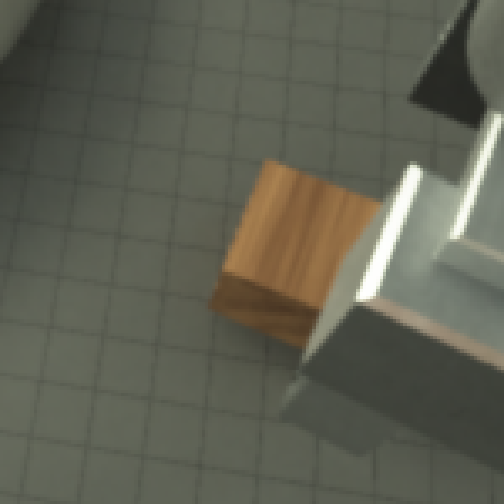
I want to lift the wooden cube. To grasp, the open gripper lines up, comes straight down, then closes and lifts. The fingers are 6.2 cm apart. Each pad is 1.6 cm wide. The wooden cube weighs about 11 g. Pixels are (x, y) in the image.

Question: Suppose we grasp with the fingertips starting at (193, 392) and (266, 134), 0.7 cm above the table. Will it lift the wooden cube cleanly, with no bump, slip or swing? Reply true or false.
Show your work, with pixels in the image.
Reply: Way in: clear.
The fingers overlap it by 1.9 cm from their tips.
Width at the pads: 2.6 cm
Once gripped, the pads press on it head-on.
Weight: about 11 g
Center of mass: (294, 259), 1.1 cm horizontally from the middle of where it's gripped
The pads can hold that.
Answer: true
